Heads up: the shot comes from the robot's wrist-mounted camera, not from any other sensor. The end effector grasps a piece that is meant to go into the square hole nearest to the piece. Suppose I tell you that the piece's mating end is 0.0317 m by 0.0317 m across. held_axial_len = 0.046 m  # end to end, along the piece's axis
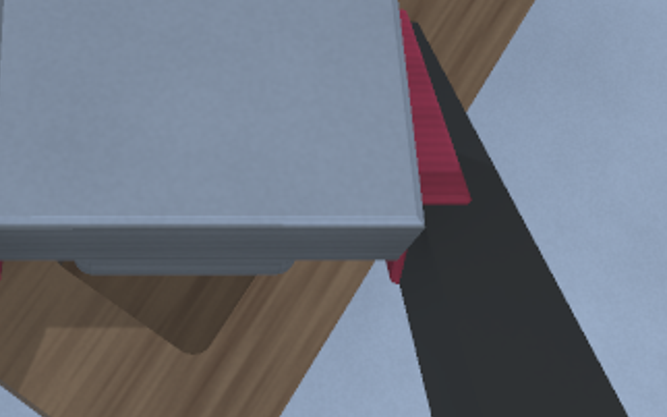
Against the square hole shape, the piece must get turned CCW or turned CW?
CW
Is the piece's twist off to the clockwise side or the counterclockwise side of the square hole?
counterclockwise
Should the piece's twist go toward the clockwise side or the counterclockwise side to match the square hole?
clockwise
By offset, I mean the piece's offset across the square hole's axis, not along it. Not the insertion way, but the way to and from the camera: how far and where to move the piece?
1 mm farther from the camera
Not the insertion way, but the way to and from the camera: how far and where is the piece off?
1 mm too close to the camera
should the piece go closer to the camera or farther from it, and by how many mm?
farther from the camera, 1 mm
